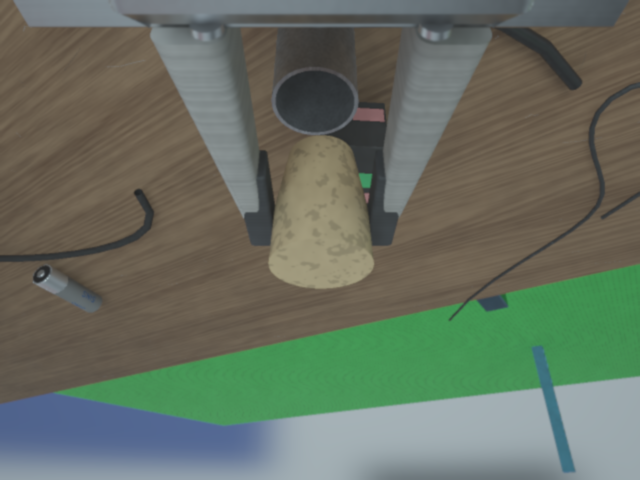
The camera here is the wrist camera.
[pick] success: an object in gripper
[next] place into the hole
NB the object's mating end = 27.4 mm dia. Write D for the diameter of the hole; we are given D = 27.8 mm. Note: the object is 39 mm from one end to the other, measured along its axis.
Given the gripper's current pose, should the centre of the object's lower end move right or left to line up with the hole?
Left
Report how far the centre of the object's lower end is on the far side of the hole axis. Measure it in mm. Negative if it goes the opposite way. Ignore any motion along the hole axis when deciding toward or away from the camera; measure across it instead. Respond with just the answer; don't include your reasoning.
+1
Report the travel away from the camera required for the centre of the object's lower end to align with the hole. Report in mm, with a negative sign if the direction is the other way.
-1
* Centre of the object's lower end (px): [321, 158]
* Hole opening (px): [315, 103]
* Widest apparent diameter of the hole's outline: 79 px
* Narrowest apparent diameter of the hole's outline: 62 px
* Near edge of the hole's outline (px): [315, 70]
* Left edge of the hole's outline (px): [275, 103]
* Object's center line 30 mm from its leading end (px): [321, 237]
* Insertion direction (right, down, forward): [0.00, -0.85, 0.52]
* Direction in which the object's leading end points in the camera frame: [0.00, -0.85, 0.52]
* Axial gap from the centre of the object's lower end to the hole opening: 25 mm
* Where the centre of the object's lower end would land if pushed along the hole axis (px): [321, 105]
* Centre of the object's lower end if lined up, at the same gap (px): [314, 157]
